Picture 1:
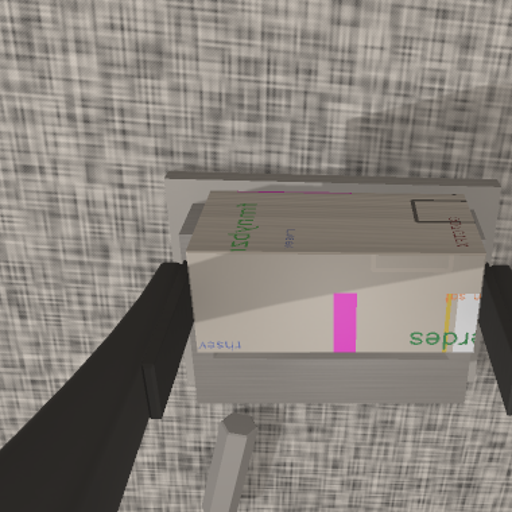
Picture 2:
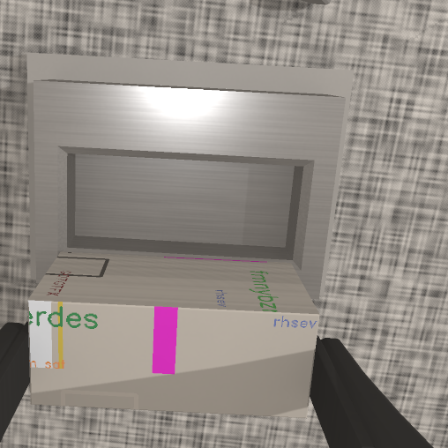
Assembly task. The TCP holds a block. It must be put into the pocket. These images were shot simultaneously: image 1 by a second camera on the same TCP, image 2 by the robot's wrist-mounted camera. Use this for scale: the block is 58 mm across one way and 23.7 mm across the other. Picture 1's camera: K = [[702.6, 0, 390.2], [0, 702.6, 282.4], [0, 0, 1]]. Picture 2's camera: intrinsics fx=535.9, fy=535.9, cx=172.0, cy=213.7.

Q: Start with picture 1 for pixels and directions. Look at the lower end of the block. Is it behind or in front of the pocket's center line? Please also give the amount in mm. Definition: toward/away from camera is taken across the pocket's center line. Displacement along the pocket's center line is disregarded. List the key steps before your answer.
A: Picture 1: leading end at (338, 238), pocket at (333, 313)
Picture 2: leading end at (173, 300), pocket at (182, 209)
Let g be the gap along the axis, d the offset away from picture 1's camera, and s the offset to the right in picture 1
s ≈ 1.0 mm
In picture 1 it looks -18.1 mm out along the axis: 0.54 g + 0.84 d = -18.1
In picture 2 it looks 23.3 mm out along the axis: 0.25 g - 0.97 d - 0.04 s = 23.3
Solving: g = 2.8 mm, d = -23.3 mm
So: 23.3 mm in front
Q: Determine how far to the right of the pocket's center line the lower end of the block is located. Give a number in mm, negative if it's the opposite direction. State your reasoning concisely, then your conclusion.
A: Leading end at (338, 238), pocket at (333, 313)
Gap along the axis ≈ 3.0 mm
Pushed straight in, it lands at (338, 232)
Its miss has a component of 4.1 px to the right
Scale that way ≈ 4.01 px/mm
Offset = 4.1 / 4.01 = 1.0 mm
So: 1.0
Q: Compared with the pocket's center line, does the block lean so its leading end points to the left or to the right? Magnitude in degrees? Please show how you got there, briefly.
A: Leading end at (338, 238)
30 mm back along its center line: (338, 304)
If it were straight, that would be at (338, 304)
The difference has a component of 0.0 px to the left
At about 4.98 px/mm, that's 0.0 / 4.98 = 0.0 mm
Its back end leans asin(0.0 / 30) = 0° that way
So: 0°
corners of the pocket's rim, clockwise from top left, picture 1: (214, 270), (451, 273), (442, 353), (221, 352)
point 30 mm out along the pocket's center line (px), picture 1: (332, 387)
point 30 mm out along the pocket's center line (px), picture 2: (181, 247)
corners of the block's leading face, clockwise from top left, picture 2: (60, 251), (290, 262), (281, 347), (61, 336)
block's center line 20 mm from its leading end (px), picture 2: (171, 337)
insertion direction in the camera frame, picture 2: [0.02, -0.26, 0.97]
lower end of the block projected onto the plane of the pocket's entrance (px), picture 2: (173, 295)
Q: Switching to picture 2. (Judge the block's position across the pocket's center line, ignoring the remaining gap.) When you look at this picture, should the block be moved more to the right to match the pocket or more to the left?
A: right
